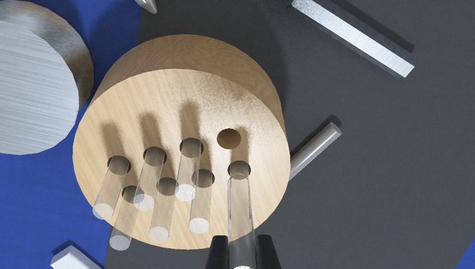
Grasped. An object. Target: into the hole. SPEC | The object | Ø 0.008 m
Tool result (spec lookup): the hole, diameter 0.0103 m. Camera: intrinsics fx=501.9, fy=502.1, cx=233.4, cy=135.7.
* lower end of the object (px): [237, 174]
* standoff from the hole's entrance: 28 mm
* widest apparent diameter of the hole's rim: 24 px
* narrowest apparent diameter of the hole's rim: 21 px
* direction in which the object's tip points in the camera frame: [-0.02, -0.42, 0.91]
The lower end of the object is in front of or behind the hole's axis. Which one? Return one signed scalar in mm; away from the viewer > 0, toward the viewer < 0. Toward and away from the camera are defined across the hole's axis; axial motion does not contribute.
-1
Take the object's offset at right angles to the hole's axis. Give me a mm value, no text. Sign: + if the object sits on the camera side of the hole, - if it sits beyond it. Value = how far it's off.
1
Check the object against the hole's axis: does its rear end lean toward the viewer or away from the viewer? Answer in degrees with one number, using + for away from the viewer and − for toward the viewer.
-6
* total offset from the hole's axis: 4 mm
